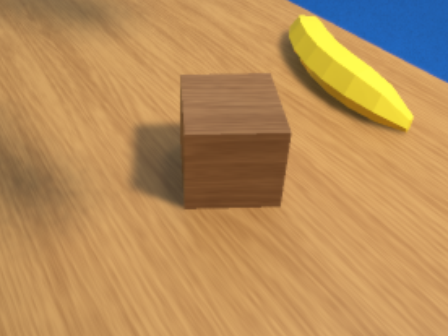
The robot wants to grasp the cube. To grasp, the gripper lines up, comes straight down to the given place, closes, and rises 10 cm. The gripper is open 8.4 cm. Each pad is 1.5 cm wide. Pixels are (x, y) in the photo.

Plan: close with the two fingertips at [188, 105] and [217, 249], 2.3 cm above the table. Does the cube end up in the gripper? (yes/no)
yes
